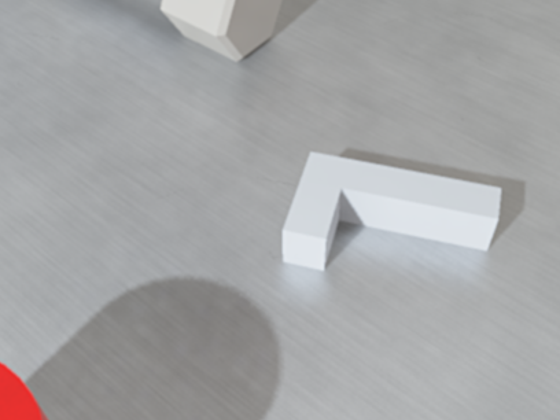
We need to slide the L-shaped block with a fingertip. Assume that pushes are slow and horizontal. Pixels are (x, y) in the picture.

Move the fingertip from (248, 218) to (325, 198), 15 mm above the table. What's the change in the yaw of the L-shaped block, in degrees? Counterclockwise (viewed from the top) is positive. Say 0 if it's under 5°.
0
